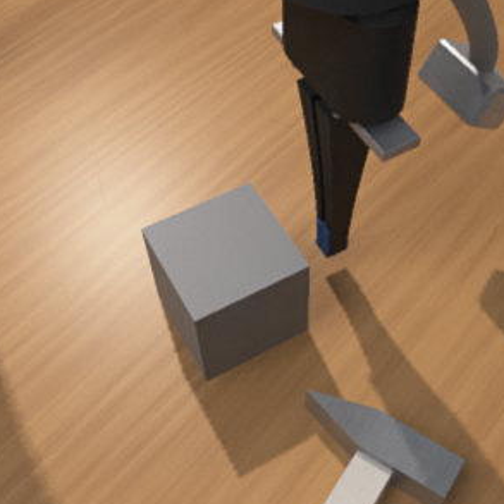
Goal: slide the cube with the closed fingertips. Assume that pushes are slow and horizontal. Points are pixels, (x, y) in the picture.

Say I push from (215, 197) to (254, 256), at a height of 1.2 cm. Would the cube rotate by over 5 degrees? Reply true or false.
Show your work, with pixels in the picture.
In the picture, it goes mostly down.
The center of mass is at (228, 281). Projected to the push's height, it's at (230, 299).
The push's line passes right of the center of mass.
Pushing down, right of the center of mass, turns it clockwise.
Answer: true
